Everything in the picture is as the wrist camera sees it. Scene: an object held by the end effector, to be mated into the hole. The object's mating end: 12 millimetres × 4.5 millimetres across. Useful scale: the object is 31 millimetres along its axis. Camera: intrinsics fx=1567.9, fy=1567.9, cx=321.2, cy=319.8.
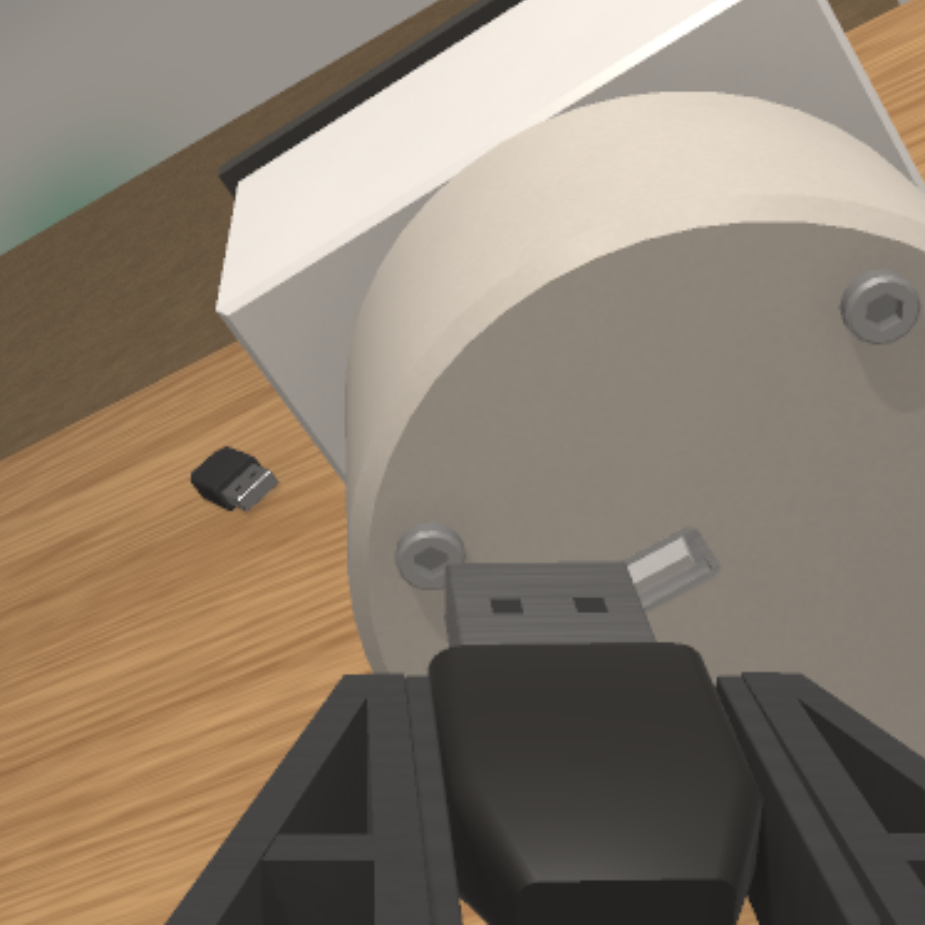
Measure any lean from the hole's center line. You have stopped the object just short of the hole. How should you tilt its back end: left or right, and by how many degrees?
Left, 2°
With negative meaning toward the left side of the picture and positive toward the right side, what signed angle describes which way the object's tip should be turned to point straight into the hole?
+2°
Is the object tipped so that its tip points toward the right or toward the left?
Its tip points toward the left.
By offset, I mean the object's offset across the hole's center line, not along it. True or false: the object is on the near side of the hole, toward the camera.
True
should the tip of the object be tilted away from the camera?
no
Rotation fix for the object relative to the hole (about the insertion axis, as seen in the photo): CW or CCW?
CCW
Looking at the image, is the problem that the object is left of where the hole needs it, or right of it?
It's left of it.
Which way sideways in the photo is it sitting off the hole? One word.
left
